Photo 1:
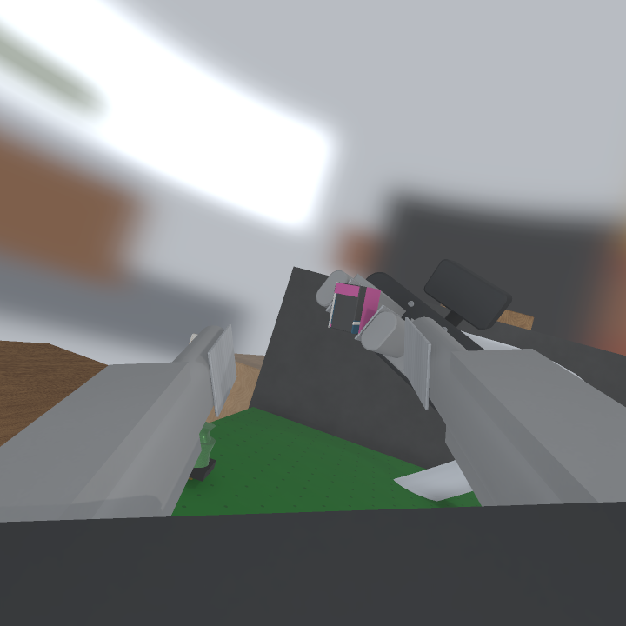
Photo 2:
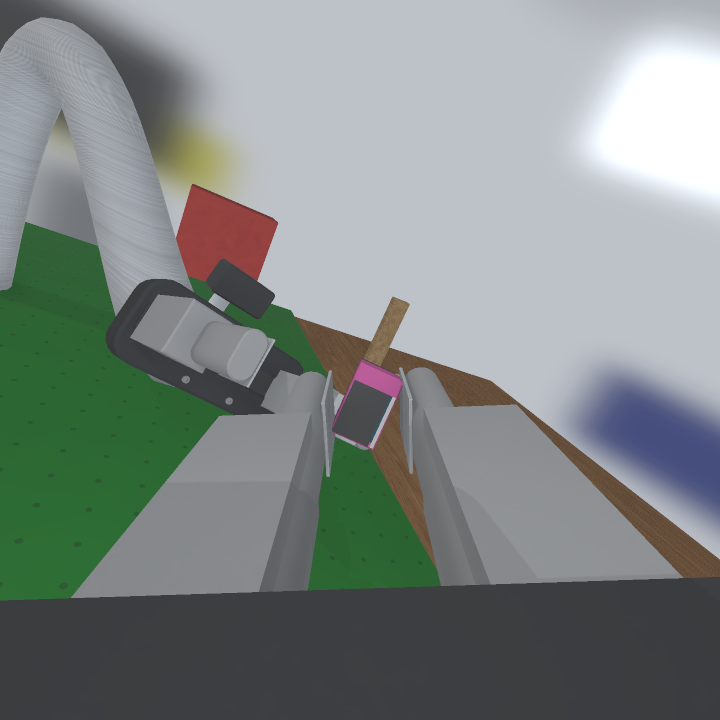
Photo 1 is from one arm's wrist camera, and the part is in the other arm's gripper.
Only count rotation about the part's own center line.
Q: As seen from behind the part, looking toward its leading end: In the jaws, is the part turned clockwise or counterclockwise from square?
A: clockwise

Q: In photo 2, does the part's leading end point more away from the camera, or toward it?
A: away
